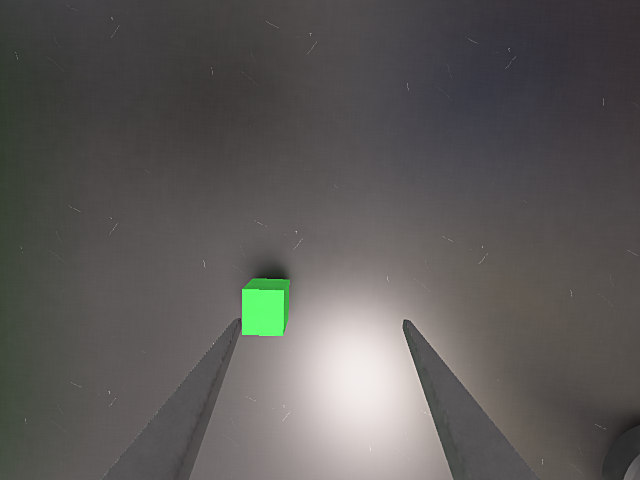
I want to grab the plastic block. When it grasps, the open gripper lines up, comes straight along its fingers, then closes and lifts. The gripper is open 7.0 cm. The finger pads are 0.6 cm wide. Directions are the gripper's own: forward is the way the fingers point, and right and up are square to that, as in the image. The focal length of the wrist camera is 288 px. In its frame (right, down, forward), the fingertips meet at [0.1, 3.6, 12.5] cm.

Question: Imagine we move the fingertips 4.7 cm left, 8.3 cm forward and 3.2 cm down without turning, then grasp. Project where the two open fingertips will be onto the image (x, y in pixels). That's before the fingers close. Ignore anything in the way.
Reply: [212, 278] and [306, 279]

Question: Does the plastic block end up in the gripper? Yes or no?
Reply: No

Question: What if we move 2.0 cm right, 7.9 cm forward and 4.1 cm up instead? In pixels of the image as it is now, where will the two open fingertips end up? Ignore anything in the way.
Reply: [298, 183] and [411, 183]

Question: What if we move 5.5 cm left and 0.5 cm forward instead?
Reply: [122, 313] and [277, 314]

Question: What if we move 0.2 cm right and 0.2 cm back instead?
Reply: [244, 326] and [408, 327]

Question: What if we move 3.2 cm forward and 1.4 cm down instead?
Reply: [259, 302] and [385, 303]
